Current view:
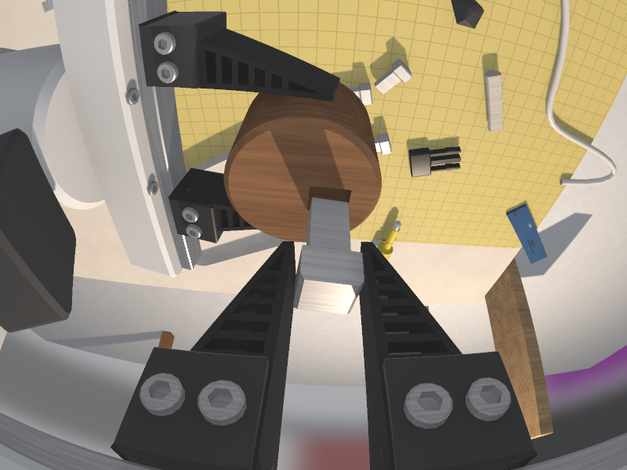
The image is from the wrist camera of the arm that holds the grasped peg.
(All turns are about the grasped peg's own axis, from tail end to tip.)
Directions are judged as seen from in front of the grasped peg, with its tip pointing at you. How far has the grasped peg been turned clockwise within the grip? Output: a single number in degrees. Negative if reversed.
-11
